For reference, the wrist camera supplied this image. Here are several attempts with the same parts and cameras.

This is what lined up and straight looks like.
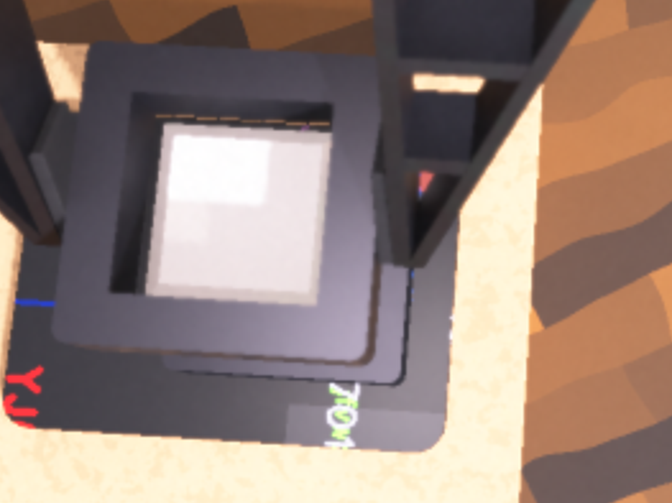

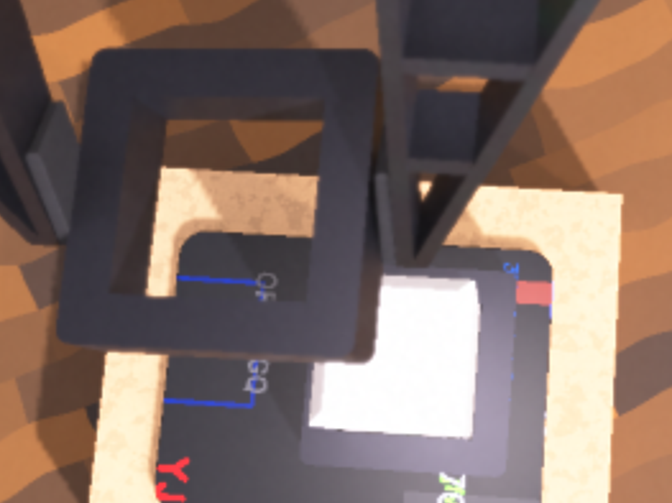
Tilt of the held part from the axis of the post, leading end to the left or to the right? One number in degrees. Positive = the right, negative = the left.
8.6
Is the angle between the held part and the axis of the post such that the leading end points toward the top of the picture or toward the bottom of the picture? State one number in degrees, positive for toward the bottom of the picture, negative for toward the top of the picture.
1.3
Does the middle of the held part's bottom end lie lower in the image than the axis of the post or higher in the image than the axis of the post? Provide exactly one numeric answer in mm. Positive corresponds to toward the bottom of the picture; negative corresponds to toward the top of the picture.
-13.3

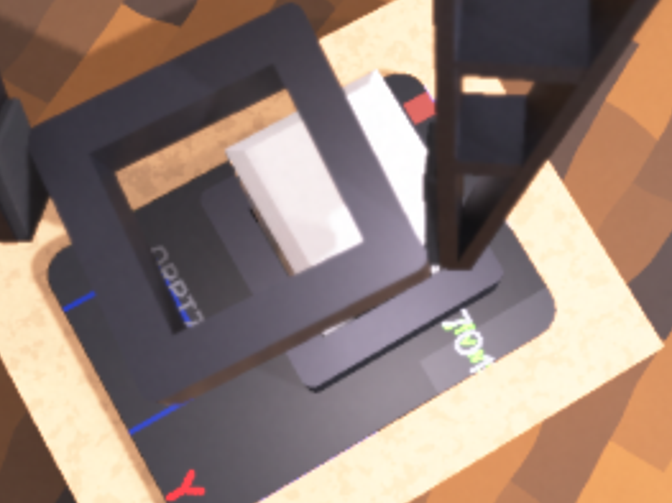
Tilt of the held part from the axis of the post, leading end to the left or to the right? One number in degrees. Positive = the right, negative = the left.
5.8
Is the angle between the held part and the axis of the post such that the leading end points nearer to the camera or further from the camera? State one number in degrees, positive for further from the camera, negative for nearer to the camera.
0.7
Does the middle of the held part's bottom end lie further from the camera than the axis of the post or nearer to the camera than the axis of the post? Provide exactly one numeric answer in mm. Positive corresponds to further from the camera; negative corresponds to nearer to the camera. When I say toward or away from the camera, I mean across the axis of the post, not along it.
-2.1

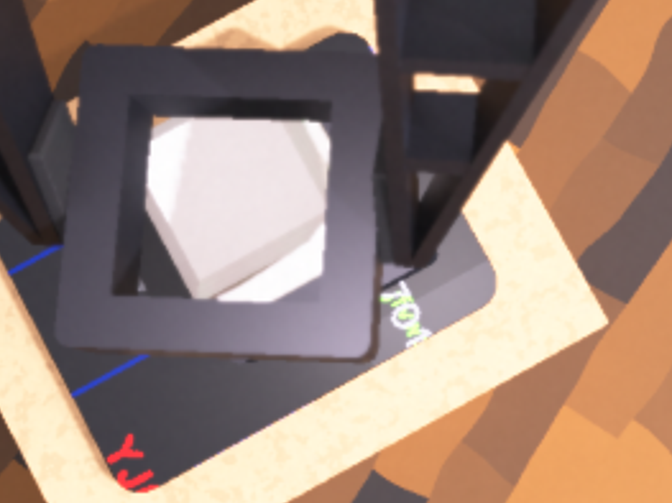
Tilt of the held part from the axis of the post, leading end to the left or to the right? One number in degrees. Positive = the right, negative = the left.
-0.3
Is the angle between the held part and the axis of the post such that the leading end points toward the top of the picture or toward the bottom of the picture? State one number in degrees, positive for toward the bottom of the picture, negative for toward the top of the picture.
5.3
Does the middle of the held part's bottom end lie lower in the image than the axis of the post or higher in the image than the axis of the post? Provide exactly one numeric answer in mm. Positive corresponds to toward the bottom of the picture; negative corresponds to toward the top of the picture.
4.2

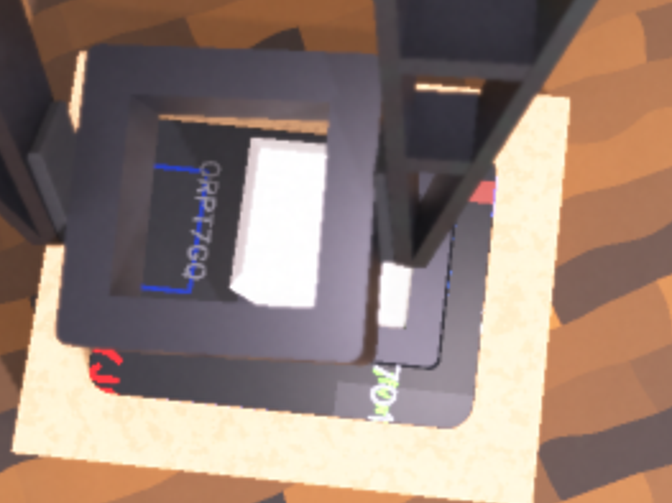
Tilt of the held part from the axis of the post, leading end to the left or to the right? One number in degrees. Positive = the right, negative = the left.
3.8
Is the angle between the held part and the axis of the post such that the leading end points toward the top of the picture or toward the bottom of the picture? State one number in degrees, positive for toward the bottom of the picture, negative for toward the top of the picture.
-1.5
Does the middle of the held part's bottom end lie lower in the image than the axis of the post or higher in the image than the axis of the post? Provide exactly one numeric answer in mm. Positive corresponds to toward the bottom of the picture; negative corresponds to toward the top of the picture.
4.6

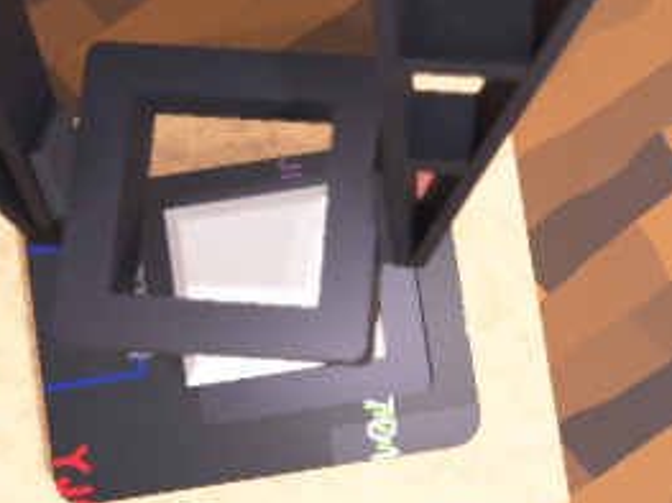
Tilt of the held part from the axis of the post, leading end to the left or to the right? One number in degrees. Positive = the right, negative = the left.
1.0
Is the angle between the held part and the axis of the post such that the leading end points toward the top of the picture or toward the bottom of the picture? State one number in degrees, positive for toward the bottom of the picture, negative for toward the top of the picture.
5.0
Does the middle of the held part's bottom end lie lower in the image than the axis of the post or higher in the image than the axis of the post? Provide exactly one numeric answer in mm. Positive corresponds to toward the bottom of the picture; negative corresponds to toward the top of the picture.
-7.7

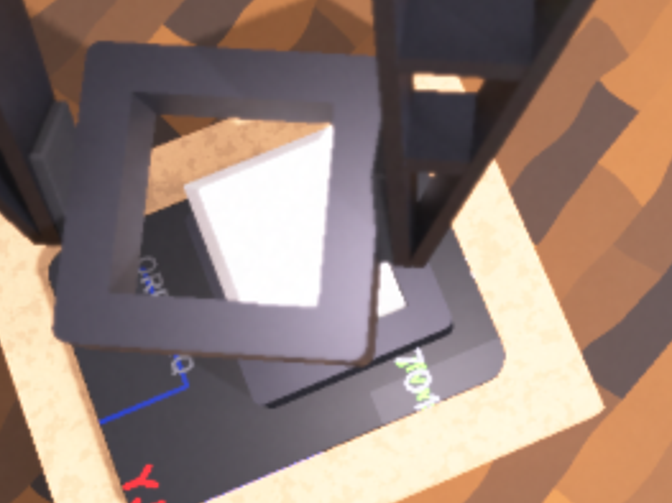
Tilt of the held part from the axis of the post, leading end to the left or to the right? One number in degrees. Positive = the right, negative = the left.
0.7
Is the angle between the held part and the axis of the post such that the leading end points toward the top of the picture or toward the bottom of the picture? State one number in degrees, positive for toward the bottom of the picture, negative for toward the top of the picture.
-2.3
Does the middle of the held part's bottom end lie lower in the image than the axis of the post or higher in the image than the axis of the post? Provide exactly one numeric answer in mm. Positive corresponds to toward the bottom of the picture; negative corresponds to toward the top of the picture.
3.6

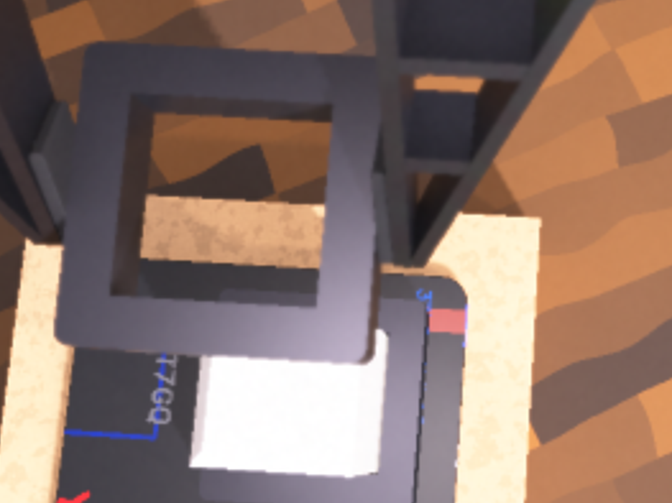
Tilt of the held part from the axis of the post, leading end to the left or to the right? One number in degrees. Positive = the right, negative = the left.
0.4
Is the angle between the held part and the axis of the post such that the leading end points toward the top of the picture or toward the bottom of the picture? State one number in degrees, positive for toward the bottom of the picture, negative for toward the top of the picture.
-2.0
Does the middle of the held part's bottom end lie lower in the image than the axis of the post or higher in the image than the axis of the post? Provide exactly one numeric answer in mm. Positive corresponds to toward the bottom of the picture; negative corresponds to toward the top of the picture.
-18.8
